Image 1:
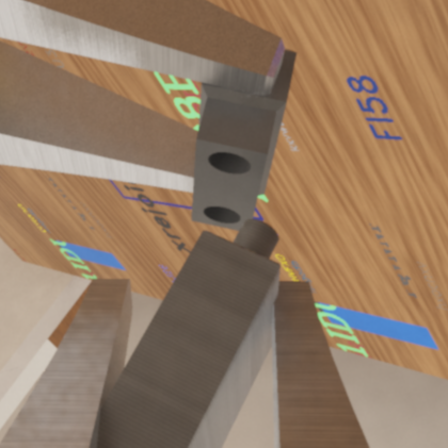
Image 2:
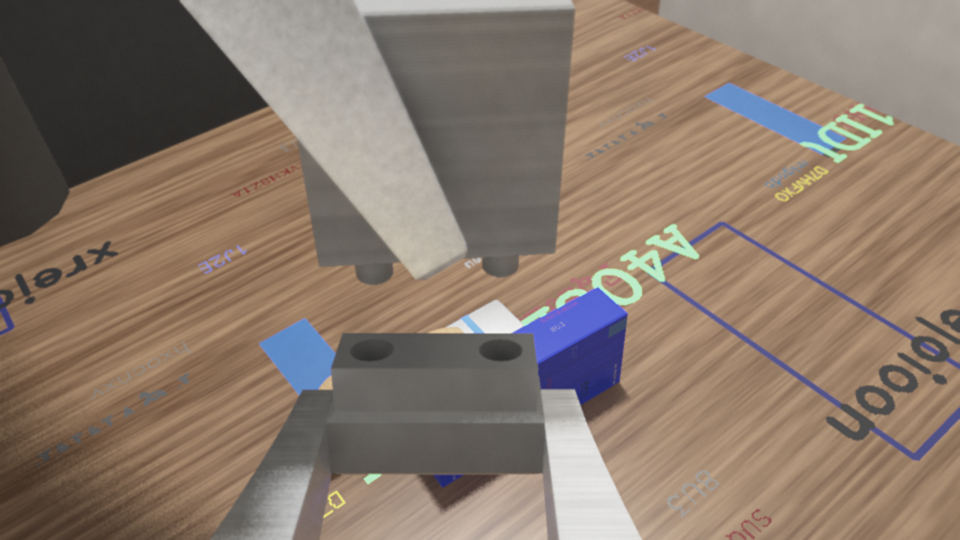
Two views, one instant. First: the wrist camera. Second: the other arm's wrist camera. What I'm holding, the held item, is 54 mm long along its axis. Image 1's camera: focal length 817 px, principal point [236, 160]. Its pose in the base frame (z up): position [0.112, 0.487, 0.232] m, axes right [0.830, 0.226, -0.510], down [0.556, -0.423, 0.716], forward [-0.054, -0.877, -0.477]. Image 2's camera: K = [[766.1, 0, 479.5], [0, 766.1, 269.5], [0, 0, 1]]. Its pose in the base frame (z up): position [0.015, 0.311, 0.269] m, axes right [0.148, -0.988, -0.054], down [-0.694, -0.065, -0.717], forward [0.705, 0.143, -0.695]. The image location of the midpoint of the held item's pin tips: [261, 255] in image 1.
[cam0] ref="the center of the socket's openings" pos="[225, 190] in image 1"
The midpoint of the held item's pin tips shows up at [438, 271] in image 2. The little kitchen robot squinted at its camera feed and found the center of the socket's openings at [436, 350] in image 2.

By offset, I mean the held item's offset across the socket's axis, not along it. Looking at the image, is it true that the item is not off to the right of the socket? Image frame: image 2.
No
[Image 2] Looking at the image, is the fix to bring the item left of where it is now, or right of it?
The fix is to bring it left.
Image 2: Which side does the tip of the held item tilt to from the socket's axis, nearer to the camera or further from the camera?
Further
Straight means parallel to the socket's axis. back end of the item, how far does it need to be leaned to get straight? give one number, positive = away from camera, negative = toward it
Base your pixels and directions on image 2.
+15.3°
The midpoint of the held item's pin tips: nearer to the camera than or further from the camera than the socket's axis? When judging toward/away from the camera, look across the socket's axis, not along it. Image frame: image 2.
Further
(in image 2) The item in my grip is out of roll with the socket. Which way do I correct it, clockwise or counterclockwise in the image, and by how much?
Clockwise, by 5.3°.
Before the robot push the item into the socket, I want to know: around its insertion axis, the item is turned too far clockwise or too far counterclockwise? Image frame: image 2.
Too far counterclockwise
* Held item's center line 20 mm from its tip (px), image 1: [214, 344]
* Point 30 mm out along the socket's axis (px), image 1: [192, 333]
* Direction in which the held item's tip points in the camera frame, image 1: [0.45, -0.78, 0.44]
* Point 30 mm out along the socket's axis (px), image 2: [432, 199]
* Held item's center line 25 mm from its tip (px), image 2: [433, 160]
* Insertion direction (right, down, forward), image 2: [0.00, 0.91, 0.41]
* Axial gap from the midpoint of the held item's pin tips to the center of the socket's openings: 11.9 mm
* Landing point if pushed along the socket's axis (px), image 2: [439, 325]
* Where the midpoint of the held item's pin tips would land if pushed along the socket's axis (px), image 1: [272, 201]
